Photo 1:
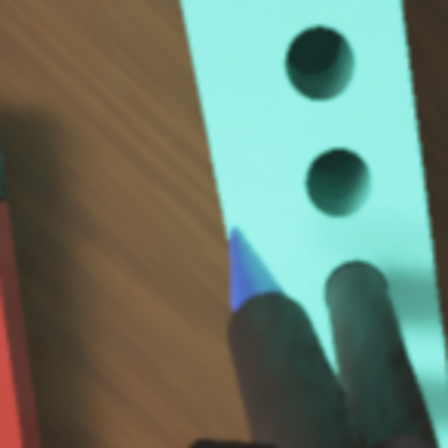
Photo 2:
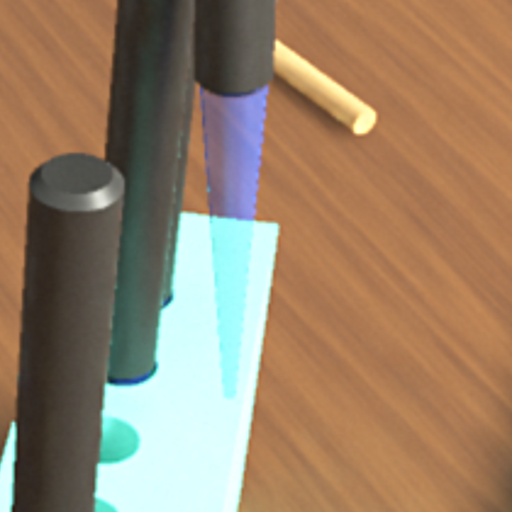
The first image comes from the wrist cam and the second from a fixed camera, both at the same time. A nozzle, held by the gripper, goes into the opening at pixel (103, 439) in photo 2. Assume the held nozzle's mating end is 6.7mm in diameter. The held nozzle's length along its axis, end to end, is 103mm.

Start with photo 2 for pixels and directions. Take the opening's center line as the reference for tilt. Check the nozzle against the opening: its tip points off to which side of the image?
Right
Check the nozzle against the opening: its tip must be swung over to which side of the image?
Left
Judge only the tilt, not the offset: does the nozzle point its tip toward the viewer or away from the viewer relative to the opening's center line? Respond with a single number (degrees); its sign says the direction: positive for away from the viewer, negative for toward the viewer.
-4
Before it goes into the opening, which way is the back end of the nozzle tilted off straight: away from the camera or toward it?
The back end is tilted 4° away from the camera.
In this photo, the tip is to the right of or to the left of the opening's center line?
right
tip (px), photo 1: [235, 231]
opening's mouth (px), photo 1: [338, 183]
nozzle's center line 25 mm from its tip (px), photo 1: [255, 289]
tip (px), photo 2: [229, 395]
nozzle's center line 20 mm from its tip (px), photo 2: [231, 241]
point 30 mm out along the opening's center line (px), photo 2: [122, 222]
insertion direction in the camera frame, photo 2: [0.04, 0.70, 0.72]
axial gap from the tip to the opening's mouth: 6.9 mm
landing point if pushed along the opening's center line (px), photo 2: [223, 443]
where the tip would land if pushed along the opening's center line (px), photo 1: [237, 220]
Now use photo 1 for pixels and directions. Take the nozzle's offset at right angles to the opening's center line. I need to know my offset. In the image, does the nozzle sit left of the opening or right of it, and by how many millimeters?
Left of it, 12.6 mm
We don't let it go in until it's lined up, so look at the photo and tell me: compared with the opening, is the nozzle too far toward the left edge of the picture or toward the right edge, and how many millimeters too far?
Toward the left edge, 12.6 mm
